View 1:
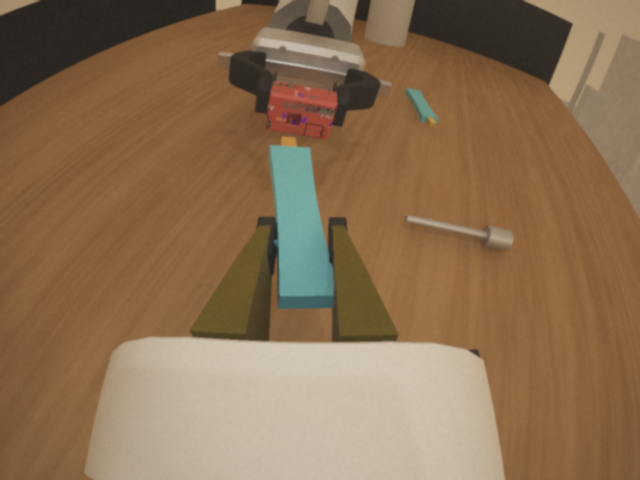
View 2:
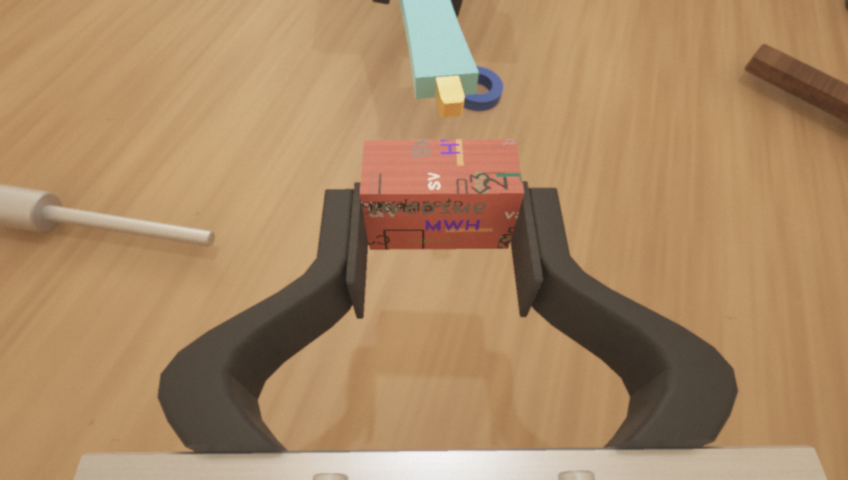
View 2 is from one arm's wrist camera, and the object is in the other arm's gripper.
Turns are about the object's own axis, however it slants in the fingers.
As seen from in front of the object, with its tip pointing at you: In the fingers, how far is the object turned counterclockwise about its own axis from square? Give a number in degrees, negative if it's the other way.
10

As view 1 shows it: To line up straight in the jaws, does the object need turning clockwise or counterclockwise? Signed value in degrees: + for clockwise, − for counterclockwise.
-10

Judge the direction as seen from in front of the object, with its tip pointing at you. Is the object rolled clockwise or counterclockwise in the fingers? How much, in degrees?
10 degrees counterclockwise
